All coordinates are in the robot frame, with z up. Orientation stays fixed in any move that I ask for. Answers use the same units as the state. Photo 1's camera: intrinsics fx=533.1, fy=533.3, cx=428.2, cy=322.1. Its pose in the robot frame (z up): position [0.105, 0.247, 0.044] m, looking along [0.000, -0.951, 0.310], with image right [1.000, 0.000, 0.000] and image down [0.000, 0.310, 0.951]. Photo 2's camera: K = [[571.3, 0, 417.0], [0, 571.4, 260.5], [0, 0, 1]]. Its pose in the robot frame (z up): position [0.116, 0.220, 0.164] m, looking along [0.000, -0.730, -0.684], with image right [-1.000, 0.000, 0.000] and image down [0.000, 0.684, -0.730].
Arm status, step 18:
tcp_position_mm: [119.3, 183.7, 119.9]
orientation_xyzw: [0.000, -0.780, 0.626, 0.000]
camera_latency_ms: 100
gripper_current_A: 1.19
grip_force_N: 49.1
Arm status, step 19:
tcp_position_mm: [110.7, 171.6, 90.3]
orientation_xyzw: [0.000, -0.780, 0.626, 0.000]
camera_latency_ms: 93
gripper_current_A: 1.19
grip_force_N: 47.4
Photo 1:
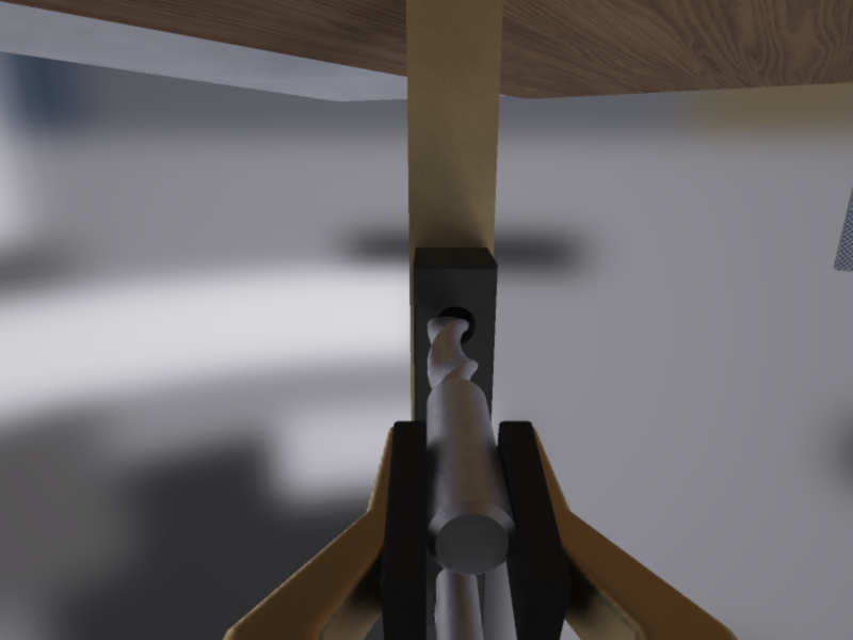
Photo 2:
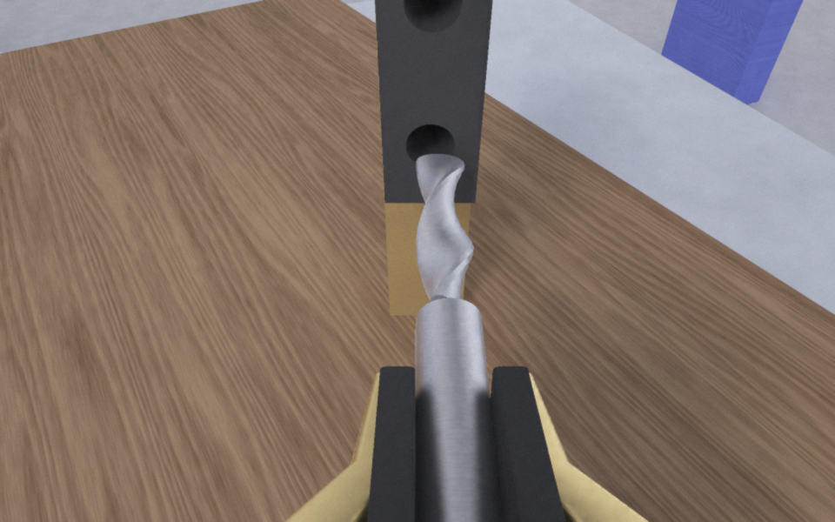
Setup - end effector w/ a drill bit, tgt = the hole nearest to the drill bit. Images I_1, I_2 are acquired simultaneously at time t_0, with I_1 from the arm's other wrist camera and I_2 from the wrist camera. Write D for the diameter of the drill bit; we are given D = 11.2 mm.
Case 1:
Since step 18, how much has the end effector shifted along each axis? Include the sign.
[-8.6, -12.1, -29.6]
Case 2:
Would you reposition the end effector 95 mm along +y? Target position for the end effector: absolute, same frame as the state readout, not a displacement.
[110.7, 266.6, 90.3]
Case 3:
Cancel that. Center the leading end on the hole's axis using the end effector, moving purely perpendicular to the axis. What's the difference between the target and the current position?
[2.3, 0.0, 1.7]
